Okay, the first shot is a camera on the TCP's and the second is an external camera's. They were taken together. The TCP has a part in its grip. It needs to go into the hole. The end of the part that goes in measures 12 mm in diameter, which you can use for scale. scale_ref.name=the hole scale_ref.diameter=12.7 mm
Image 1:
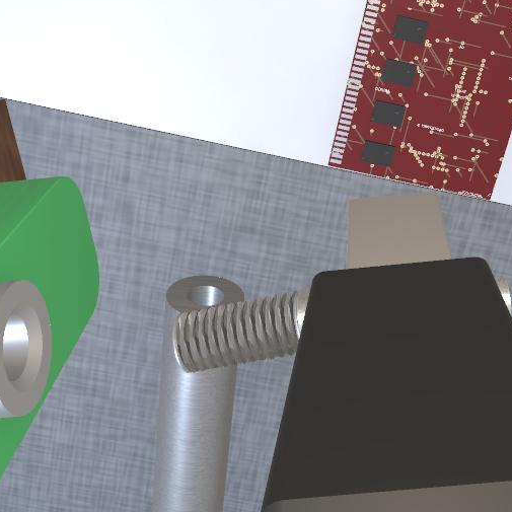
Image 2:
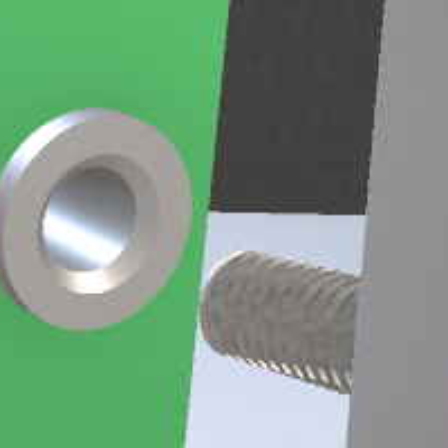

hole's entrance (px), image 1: (23, 346)
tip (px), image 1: (184, 342)
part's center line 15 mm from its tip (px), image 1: (256, 329)
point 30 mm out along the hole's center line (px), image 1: (174, 332)
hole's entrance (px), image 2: (99, 224)
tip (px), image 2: (237, 302)
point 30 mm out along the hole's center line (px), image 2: (248, 297)
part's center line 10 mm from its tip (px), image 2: (304, 321)
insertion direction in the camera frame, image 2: [-0.49, -0.32, 0.81]
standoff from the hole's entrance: 31 mm
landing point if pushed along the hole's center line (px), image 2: (81, 225)
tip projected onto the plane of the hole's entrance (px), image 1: (26, 357)
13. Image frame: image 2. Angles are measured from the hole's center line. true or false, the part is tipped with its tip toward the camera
true
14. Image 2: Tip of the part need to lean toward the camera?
No
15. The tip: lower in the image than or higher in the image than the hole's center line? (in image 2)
lower
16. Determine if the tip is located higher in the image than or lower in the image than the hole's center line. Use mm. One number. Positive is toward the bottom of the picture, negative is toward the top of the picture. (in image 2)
1
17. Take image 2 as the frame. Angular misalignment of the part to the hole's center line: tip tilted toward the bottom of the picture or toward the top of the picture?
down
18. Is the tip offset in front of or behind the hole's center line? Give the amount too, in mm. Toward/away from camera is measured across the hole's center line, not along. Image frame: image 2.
2 mm in front
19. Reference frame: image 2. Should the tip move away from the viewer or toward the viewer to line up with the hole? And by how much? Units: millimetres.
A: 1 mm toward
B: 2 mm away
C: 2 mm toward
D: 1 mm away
B
